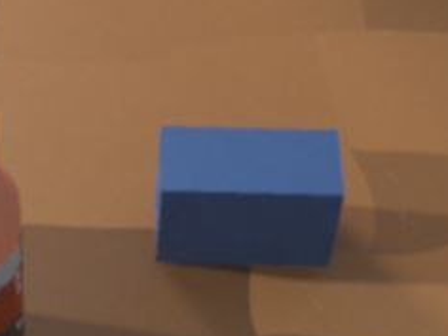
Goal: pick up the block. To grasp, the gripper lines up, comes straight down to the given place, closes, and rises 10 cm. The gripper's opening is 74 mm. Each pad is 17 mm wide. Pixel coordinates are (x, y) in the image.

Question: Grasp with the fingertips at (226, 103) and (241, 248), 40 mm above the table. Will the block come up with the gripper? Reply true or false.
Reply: true
